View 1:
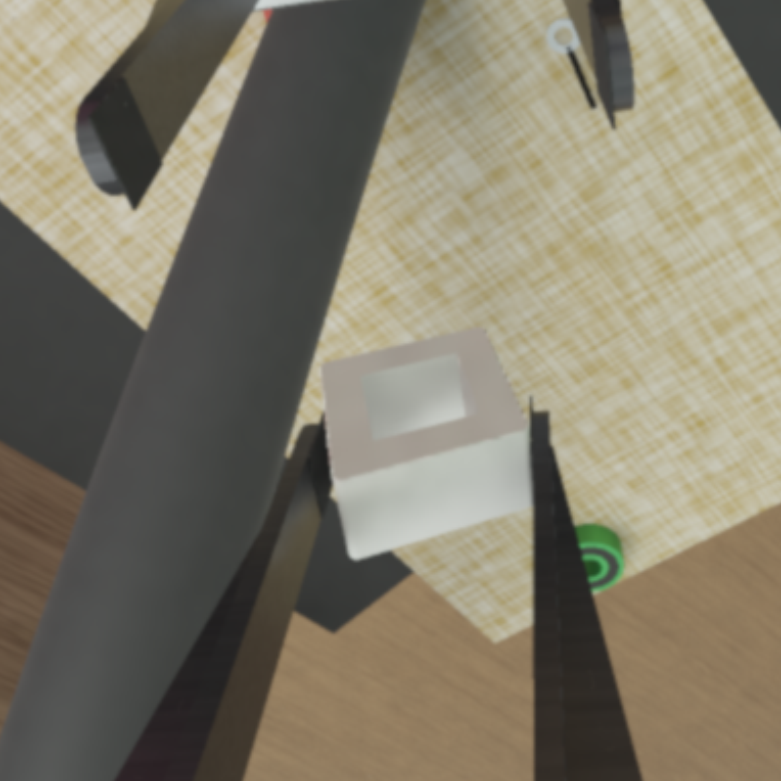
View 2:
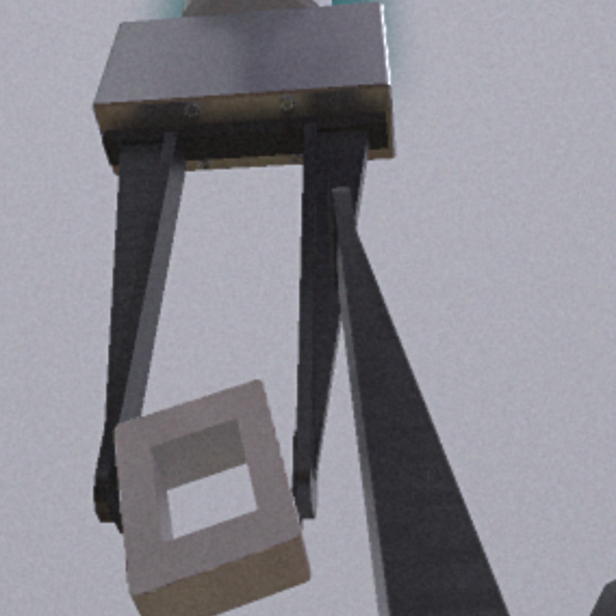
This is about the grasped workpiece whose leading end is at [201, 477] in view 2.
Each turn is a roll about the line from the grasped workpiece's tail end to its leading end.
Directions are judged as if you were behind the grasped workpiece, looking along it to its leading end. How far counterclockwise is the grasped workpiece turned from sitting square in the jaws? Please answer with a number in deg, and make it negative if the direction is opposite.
-17.2
